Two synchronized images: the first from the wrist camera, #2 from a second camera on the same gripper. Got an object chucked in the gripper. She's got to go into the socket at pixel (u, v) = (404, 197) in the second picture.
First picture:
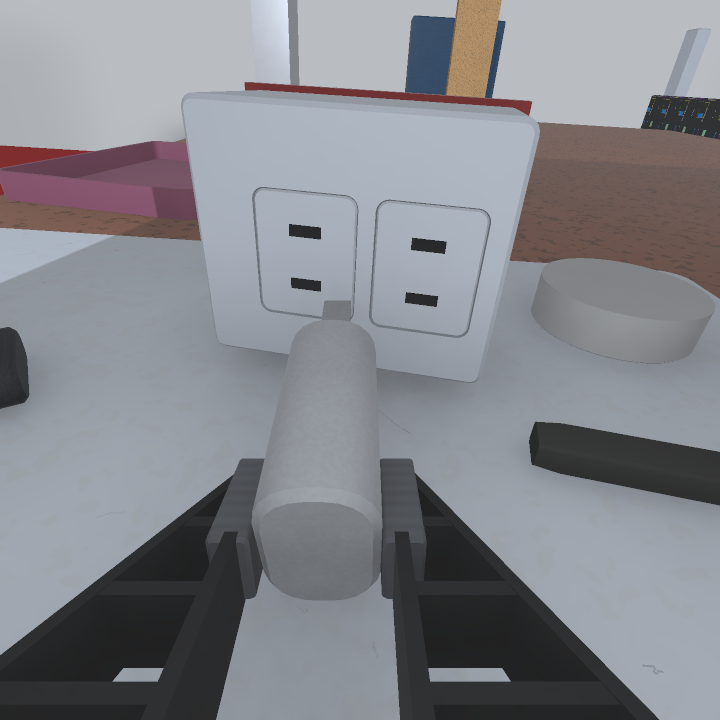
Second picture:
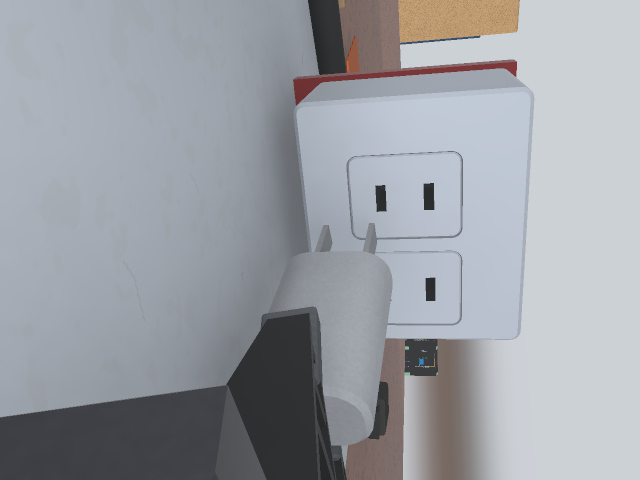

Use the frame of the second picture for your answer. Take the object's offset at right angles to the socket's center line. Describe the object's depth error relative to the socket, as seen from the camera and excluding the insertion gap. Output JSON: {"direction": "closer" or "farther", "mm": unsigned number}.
{"direction": "farther", "mm": 11.9}

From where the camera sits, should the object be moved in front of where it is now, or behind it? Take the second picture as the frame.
in front

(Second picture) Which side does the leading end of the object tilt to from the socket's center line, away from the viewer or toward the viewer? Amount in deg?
12.1° toward

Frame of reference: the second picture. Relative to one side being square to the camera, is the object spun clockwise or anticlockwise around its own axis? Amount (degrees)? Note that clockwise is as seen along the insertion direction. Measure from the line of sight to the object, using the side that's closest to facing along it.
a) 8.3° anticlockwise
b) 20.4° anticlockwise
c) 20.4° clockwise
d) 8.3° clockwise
b
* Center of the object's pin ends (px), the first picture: (338, 325)
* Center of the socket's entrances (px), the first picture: (305, 259)
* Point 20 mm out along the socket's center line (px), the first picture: (274, 291)
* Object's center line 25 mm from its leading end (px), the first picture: (333, 389)
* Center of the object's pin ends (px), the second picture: (350, 232)
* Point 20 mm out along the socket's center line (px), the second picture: (403, 226)
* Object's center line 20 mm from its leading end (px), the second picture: (338, 278)
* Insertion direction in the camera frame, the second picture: [0.16, -0.41, 0.90]
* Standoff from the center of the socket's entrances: 2.0 mm
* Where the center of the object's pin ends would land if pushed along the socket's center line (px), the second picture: (351, 229)
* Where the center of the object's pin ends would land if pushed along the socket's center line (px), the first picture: (340, 321)
